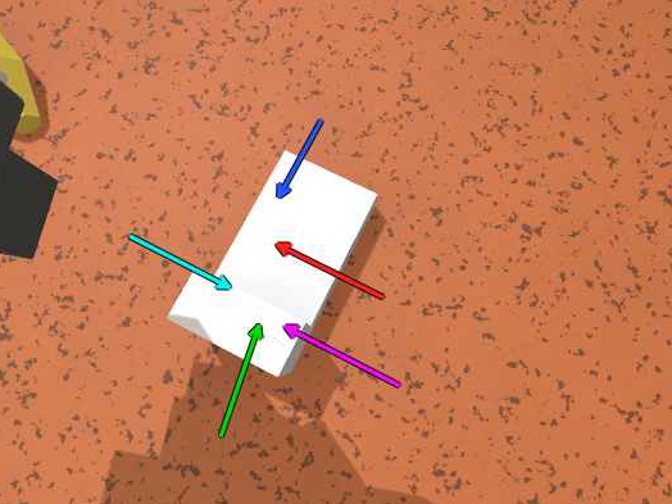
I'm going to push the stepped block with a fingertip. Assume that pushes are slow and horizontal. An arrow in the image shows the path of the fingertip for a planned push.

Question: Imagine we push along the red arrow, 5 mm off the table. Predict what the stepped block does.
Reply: It slides, and turns counterclockwise by about 35° (seen from above).
